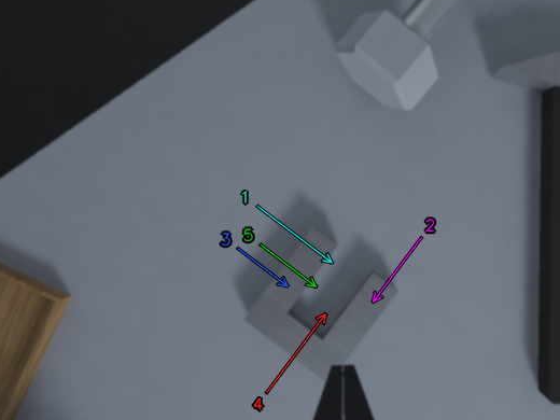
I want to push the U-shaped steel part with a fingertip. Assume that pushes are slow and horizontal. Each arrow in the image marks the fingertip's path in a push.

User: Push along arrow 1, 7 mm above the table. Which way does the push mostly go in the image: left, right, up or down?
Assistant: right

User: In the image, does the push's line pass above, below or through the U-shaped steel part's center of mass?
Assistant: Above it

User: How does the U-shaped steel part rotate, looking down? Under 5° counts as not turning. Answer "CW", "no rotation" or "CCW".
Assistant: CW
